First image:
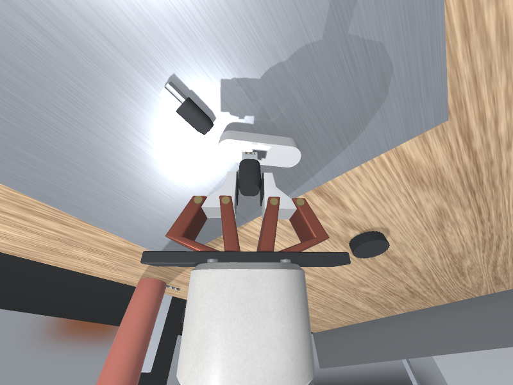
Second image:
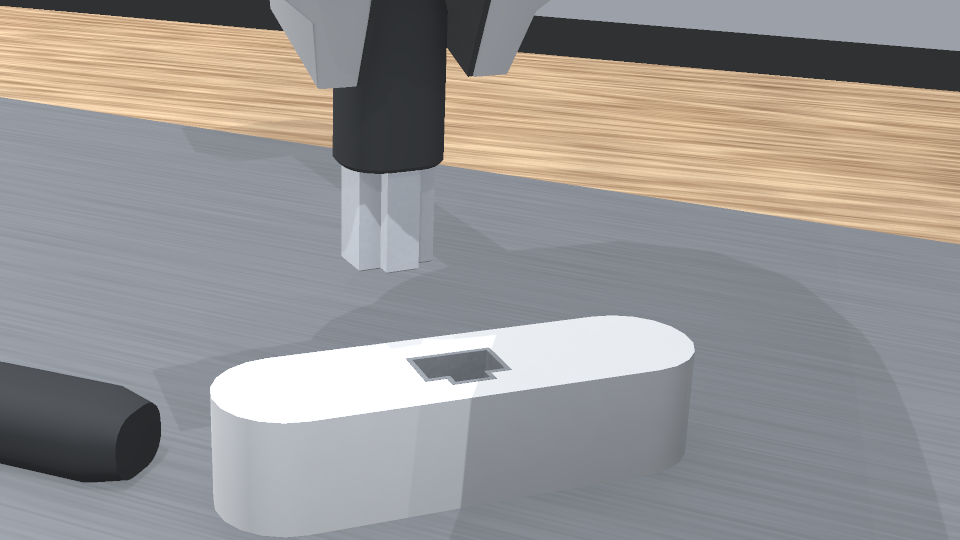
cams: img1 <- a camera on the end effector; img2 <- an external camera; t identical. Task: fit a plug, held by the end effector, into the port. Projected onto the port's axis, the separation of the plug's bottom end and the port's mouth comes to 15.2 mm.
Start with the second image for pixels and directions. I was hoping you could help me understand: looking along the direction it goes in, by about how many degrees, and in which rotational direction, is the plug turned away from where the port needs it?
4.7° counterclockwise
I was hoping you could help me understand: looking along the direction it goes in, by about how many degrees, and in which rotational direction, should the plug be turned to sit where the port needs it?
4.7° clockwise
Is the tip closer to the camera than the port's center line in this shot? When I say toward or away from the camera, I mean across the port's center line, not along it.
No
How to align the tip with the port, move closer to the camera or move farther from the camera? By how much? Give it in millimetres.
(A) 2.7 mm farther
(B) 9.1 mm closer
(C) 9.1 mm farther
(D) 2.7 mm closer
D
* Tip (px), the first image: [249, 155]
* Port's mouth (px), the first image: [259, 153]
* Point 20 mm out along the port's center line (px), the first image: [260, 166]
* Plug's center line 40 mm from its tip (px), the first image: [249, 188]
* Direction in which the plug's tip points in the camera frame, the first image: [-0.03, -0.67, 0.74]
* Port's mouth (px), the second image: [458, 364]
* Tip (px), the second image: [386, 259]
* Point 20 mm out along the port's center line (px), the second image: [462, 236]
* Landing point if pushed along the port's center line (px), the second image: [385, 355]
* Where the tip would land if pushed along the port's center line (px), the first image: [249, 146]
